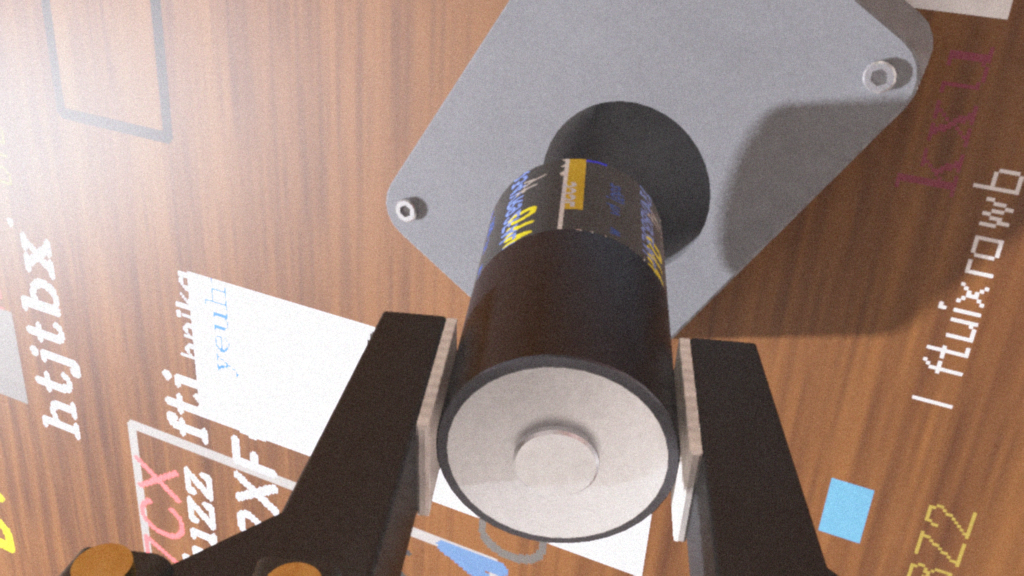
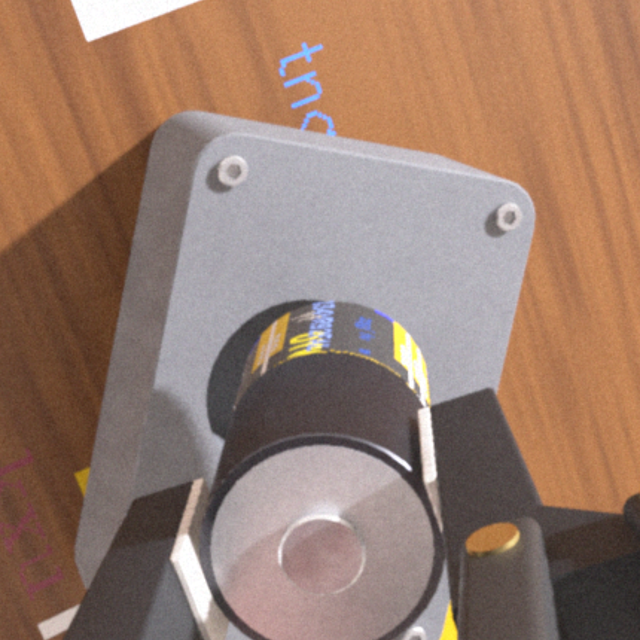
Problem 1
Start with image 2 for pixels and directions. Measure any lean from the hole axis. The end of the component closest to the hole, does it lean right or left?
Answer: It leans right.
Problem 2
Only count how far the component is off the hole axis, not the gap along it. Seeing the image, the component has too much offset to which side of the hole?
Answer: The right
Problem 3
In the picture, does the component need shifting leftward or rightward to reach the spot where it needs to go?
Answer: It needs shifting leftward.
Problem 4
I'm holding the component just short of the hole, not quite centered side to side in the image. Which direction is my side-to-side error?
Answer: Rightward.
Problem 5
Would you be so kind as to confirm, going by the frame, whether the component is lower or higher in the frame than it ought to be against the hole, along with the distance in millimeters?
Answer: Higher, 4.5 mm
